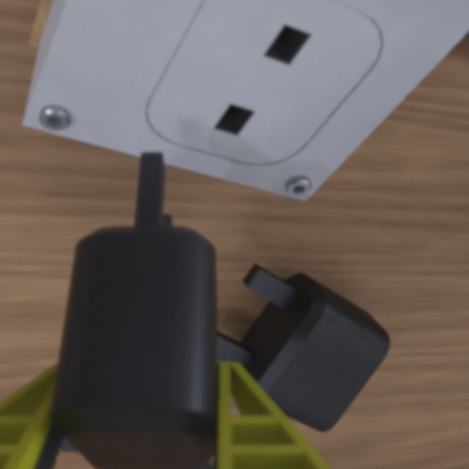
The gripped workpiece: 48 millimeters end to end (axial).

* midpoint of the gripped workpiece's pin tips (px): [158, 192]
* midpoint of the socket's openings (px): [259, 84]
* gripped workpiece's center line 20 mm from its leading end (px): [152, 286]
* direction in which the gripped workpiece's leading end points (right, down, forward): [0.00, -0.82, 0.57]
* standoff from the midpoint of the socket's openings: 15.8 mm
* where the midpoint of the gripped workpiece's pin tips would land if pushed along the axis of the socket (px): [160, 133]
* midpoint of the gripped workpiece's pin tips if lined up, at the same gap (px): [266, 144]

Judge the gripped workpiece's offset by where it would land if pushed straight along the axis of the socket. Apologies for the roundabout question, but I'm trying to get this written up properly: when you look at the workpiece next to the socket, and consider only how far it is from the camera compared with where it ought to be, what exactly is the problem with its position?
It's too far from the camera

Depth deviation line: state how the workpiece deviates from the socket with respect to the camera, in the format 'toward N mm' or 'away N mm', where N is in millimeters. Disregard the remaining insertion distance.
away 13.0 mm

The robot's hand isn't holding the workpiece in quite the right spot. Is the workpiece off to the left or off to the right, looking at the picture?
It's off to the left.

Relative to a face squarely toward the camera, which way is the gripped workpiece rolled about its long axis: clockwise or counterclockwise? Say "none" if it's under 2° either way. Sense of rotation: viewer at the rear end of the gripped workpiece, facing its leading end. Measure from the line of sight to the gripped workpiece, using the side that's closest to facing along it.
counterclockwise

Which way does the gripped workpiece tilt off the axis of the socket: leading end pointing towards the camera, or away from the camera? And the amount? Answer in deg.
5° towards

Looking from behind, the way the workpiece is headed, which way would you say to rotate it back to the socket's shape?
Clockwise.

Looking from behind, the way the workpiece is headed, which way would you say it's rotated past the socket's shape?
Counterclockwise.
